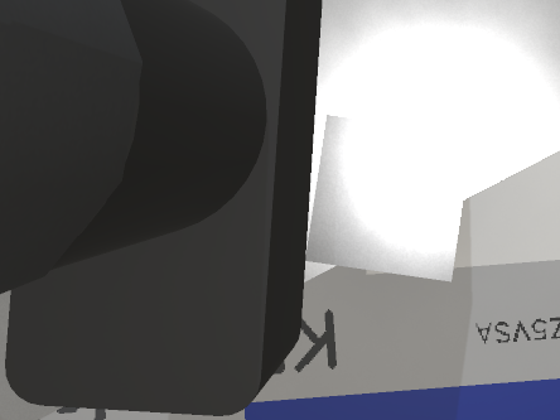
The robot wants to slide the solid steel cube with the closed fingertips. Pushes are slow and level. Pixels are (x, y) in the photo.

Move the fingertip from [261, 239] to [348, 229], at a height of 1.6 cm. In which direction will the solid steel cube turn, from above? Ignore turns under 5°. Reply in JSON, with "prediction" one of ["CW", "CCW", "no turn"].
{"prediction": "CCW"}
